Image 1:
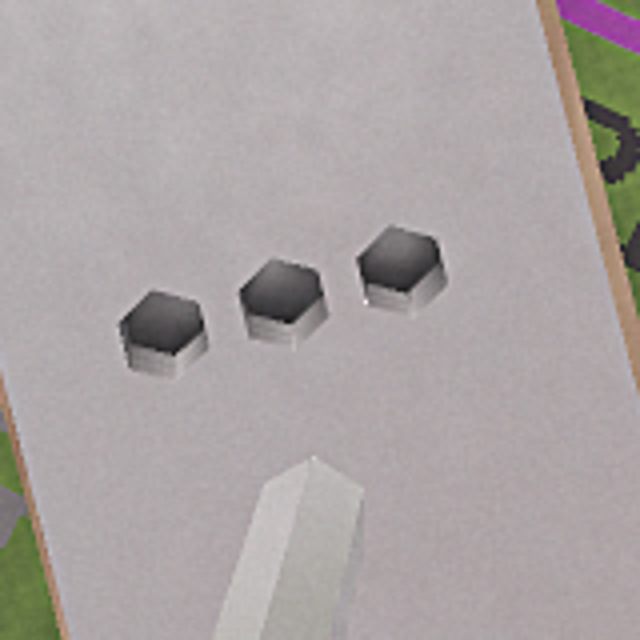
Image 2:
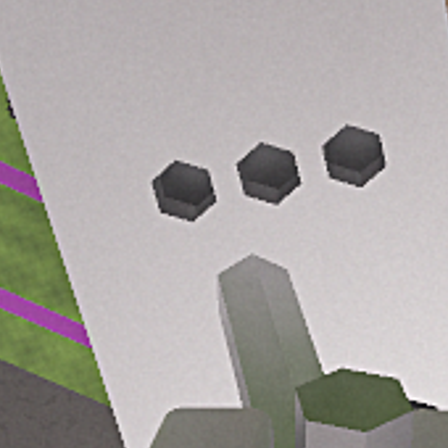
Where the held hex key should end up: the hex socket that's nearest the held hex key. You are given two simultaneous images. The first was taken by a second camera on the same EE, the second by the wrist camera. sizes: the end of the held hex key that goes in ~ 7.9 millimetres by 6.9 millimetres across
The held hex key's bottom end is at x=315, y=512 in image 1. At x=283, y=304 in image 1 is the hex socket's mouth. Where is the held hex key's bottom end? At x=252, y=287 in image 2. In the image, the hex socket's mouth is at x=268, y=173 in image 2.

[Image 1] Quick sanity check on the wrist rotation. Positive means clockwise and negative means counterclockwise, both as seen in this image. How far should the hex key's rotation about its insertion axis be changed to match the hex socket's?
-13°
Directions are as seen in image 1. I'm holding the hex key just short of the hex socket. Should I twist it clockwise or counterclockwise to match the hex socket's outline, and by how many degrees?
Counterclockwise, 13 degrees.
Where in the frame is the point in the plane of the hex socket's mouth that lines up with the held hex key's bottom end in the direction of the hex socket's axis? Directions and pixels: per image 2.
x=267, y=168
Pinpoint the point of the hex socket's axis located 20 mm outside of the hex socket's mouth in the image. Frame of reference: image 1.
x=298, y=405
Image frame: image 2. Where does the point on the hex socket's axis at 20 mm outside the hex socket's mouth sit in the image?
x=261, y=236
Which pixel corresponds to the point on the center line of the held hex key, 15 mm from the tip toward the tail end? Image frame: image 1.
x=287, y=613
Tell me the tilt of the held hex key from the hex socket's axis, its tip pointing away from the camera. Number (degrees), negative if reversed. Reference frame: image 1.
5
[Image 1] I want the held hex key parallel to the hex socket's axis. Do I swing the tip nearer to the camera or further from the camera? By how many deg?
nearer, 5 degrees
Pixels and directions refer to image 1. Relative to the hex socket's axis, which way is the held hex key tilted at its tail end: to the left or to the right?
left
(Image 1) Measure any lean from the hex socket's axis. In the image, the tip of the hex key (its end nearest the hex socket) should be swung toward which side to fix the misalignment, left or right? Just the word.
left
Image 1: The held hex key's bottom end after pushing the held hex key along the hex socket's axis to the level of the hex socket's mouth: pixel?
x=285, y=312
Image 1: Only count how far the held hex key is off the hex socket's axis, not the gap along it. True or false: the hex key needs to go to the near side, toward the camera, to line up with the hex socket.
True
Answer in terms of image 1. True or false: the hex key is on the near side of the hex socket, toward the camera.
False
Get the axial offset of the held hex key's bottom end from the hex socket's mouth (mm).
35 mm
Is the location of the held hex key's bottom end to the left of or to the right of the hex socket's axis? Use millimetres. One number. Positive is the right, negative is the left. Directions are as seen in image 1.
0
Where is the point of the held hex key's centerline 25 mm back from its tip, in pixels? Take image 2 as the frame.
x=292, y=423
